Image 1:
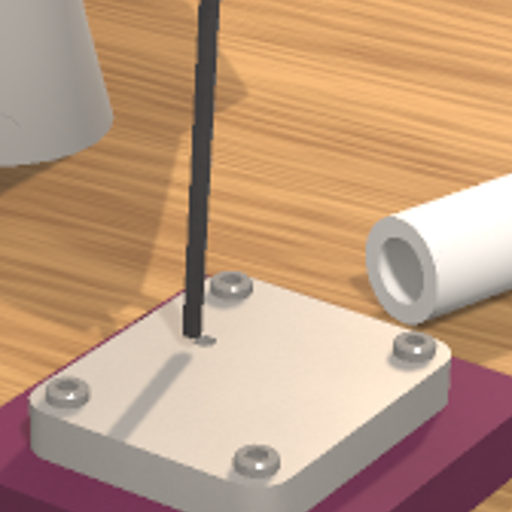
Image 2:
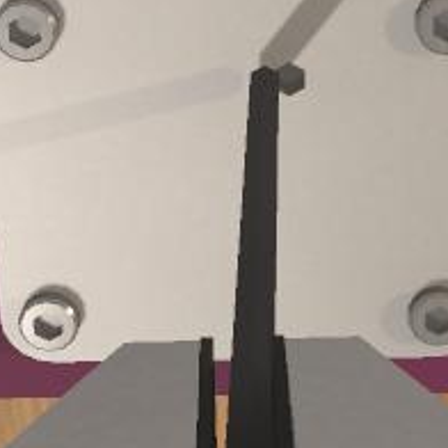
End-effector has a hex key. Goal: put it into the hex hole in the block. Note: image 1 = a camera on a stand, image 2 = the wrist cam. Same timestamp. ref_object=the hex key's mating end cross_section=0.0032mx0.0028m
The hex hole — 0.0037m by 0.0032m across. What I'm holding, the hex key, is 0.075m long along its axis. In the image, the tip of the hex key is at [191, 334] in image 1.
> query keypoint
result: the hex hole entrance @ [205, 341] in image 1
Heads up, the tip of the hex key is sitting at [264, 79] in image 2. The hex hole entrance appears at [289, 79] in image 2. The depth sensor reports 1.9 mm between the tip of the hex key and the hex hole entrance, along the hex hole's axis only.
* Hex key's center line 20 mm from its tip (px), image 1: [198, 211]
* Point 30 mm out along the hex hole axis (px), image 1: [208, 151]
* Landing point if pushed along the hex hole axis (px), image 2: [264, 73]
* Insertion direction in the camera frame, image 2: [0.01, -0.33, 0.94]
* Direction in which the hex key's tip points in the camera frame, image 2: [0.03, -0.39, 0.92]

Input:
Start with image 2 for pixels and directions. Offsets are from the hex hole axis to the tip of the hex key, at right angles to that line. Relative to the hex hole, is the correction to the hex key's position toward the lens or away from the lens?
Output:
Away from the lens

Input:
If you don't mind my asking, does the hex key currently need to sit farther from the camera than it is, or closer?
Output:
farther
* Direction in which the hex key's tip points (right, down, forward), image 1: [-0.06, 0.75, 0.66]

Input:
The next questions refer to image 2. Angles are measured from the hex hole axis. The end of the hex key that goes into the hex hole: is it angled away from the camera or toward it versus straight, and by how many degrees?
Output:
Toward the camera, 3°

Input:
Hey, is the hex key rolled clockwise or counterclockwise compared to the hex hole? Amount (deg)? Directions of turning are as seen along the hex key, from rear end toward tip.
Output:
0°
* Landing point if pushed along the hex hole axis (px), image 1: [191, 346]
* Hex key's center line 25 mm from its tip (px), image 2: [260, 194]
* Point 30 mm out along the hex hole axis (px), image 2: [296, 201]

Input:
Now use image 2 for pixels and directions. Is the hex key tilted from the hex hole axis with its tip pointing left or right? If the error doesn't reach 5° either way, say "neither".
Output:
neither
